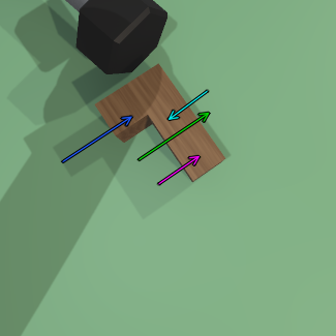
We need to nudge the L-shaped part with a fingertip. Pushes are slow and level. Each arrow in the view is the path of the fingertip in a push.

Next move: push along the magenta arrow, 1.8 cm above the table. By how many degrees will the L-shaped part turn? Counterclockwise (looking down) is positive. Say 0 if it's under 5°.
23

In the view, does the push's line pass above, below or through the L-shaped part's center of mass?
Below it

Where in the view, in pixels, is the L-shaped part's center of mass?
[163, 122]
